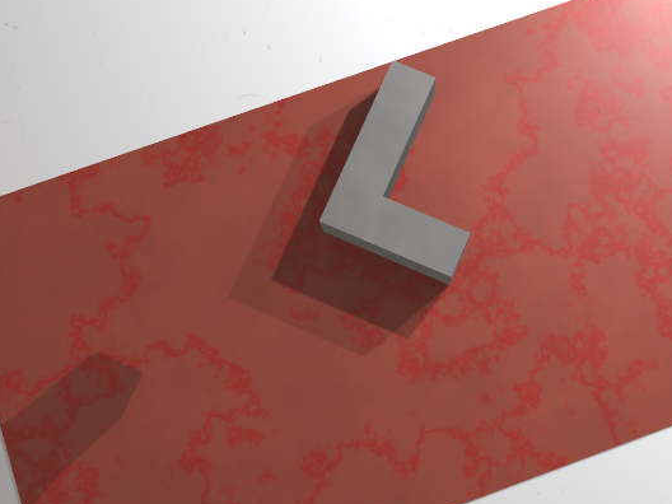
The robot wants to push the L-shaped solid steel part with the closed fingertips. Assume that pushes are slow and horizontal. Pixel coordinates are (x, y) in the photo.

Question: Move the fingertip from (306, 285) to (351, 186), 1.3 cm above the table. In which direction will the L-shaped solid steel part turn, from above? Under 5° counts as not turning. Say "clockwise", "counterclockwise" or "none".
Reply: clockwise
